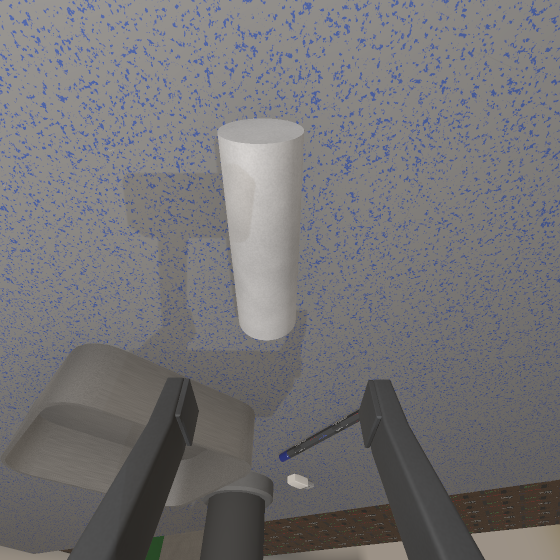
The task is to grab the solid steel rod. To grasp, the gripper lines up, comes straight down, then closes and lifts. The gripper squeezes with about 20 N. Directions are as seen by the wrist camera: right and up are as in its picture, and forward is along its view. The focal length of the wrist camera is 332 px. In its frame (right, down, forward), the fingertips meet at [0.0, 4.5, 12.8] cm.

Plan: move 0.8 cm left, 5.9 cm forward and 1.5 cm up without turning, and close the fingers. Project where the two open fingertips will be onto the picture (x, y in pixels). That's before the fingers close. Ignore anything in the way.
[208, 331] and [323, 333]

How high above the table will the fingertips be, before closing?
3.4 cm

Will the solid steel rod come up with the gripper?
No.

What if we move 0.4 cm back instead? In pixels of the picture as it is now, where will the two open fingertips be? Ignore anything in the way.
[192, 398] and [365, 399]

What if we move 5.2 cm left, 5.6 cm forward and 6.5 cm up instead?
[127, 243] and [244, 244]

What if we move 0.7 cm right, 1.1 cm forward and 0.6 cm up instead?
[217, 371] and [371, 373]

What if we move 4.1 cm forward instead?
[215, 366] and [342, 368]

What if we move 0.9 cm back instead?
[188, 403] and [368, 404]

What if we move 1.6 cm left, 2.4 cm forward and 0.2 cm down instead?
[173, 381] and [314, 382]

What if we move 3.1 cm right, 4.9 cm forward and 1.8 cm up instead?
[275, 329] and [397, 330]

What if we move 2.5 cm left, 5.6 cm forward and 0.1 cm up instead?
[175, 358] and [292, 359]
